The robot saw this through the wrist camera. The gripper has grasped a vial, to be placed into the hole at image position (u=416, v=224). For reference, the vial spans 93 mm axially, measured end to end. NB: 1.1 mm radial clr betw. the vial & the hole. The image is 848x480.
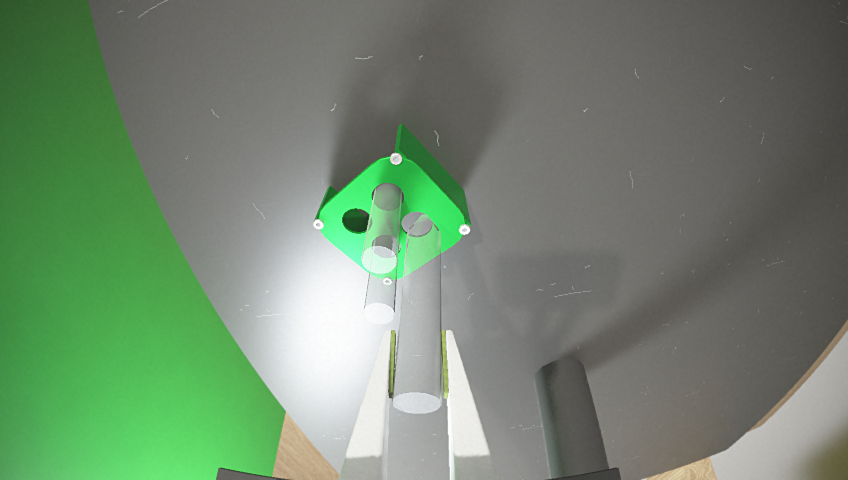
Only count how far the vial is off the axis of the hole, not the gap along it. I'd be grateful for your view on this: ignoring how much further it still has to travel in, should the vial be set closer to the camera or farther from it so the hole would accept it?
farther
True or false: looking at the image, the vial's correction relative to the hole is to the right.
False
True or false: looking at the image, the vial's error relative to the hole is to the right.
True
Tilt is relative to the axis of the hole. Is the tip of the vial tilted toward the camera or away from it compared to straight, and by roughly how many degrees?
Toward the camera, 2.6°
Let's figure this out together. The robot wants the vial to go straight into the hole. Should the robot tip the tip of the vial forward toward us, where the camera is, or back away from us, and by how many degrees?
Back away from us, 2.6 degrees.
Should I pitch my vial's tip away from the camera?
Yes.
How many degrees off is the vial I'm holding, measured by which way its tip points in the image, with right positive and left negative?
2.0°
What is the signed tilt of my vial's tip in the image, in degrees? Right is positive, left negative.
2.0°
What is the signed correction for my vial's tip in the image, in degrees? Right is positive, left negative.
-2.0°
